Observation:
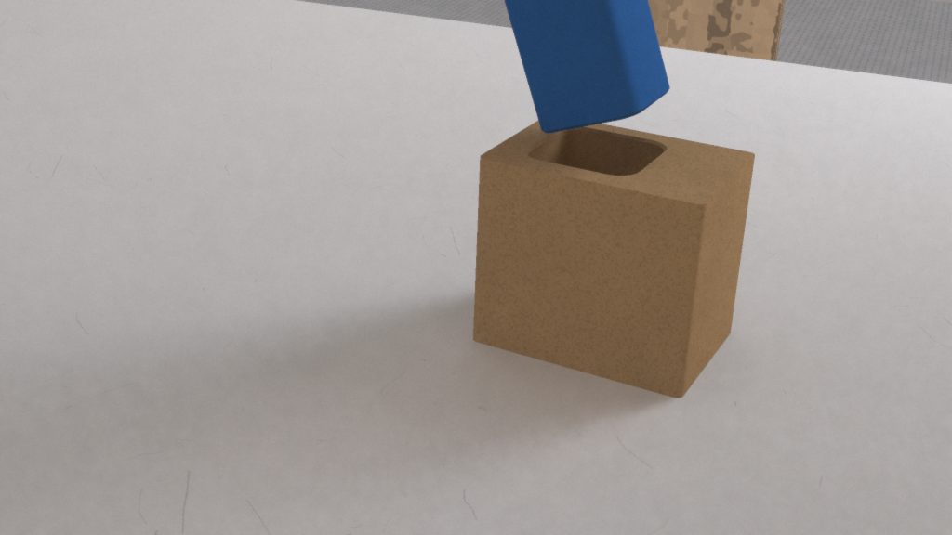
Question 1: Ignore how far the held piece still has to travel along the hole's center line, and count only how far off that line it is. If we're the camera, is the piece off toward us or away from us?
away from us
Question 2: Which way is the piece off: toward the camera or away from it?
Away from the camera, 2.8 mm.
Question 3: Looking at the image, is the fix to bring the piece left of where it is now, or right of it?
The fix is to bring it left.
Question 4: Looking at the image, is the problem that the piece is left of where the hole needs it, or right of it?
It's right of it.
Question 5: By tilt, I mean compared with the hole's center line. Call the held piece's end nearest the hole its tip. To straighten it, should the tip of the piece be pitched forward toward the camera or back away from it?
The tip should be pitched back away from the camera.
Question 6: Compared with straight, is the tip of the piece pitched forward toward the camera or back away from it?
The tip is pitched forward toward the camera.
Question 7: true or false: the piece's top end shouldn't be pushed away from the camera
true
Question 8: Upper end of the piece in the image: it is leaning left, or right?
left
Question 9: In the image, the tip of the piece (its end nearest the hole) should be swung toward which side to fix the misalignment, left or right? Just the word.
left
